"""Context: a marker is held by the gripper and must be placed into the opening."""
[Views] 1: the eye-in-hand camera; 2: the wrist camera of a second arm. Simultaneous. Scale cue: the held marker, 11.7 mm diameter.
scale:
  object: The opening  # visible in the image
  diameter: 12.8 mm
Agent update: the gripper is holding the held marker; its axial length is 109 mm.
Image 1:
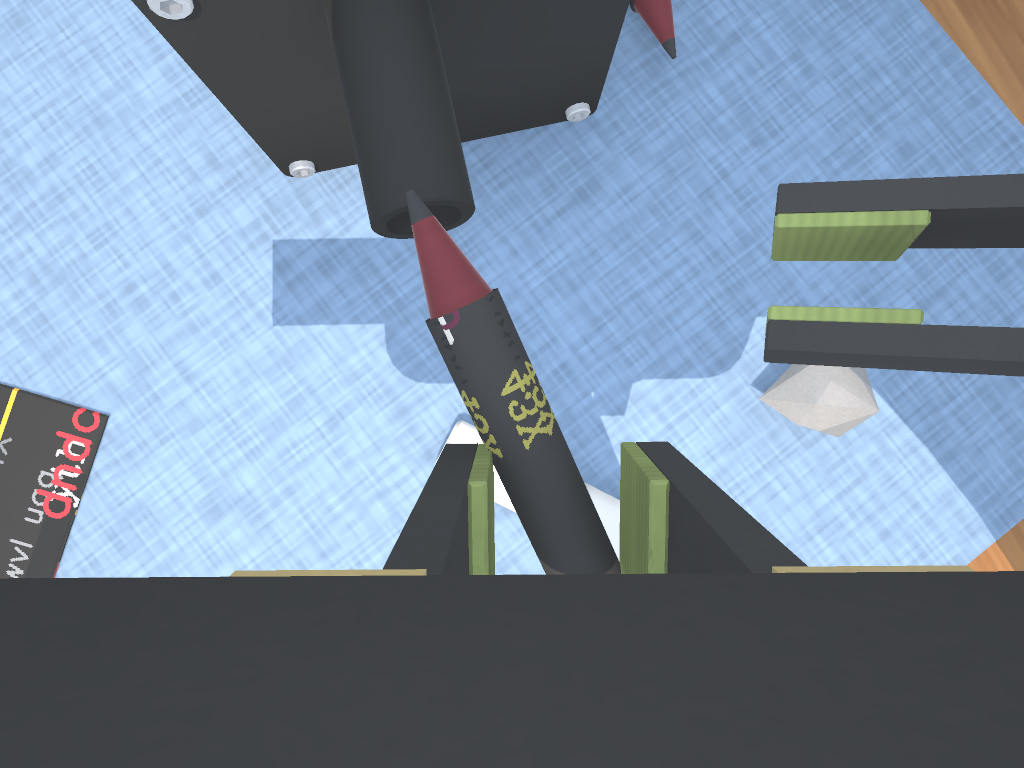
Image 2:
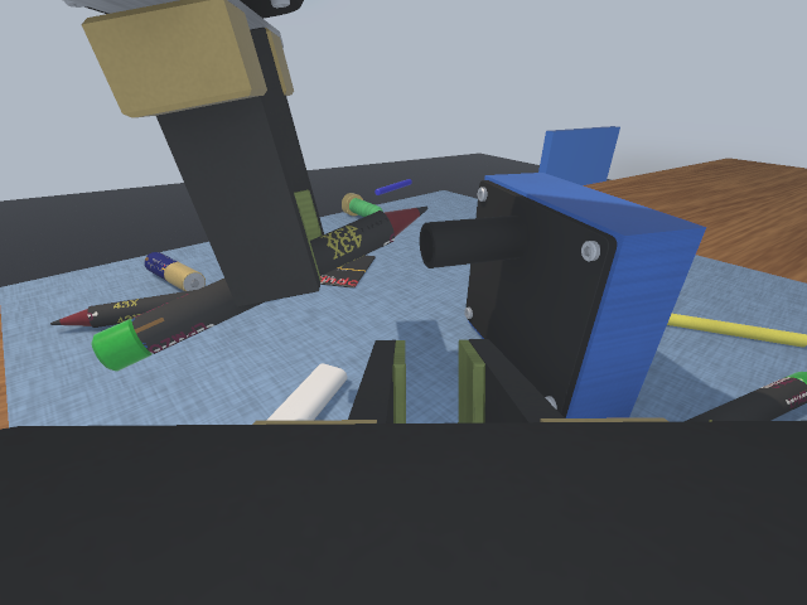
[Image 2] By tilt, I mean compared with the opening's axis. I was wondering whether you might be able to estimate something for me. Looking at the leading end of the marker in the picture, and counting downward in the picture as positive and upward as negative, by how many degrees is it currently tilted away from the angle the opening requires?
-18°
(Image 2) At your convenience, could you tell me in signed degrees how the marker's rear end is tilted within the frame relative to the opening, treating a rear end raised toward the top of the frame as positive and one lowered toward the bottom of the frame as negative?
-18°
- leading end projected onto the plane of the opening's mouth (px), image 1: (408, 188)
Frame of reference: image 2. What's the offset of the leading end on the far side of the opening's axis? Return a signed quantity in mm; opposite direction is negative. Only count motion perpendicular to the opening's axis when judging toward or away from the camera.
-4
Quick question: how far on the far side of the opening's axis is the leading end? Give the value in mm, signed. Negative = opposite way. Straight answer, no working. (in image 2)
-4
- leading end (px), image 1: (409, 191)
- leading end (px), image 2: (427, 207)
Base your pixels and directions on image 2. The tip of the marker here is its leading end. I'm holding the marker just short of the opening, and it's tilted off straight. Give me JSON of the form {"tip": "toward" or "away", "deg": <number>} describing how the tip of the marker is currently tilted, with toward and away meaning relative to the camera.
{"tip": "away", "deg": 7}
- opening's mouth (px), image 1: (424, 220)
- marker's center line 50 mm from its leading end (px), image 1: (548, 493)
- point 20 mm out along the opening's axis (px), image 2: (375, 250)
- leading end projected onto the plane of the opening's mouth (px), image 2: (428, 207)
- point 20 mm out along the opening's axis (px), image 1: (449, 339)
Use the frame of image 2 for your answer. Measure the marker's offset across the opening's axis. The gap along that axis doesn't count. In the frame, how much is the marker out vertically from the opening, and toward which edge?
14 mm, toward the top edge
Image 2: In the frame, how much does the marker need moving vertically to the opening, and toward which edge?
14 mm, toward the bottom edge
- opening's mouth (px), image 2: (426, 245)
